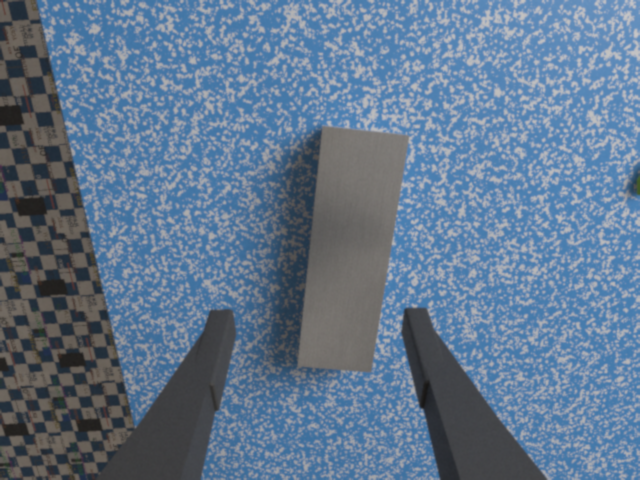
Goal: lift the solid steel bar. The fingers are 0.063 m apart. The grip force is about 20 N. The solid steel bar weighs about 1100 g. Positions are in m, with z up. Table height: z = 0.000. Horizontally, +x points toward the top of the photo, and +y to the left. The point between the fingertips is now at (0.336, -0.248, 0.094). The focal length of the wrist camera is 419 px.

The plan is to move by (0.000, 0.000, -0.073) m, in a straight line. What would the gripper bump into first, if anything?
The solid steel bar
